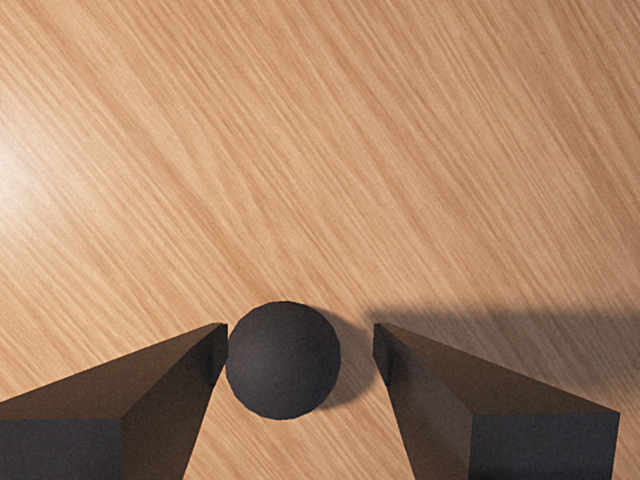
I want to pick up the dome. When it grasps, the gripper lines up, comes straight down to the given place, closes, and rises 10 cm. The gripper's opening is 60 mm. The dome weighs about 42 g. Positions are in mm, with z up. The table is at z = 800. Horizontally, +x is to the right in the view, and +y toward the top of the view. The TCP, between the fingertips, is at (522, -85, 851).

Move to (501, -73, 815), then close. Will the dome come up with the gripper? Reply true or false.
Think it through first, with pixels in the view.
Open fingertips: (198, 289) and (319, 290)
Their height above the table: 15 mm
Way in: clear.
Between the pads: nothing. They close 7 mm to the side of it.
Answer: false

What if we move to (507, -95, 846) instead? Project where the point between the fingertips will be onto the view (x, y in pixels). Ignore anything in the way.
(266, 356)
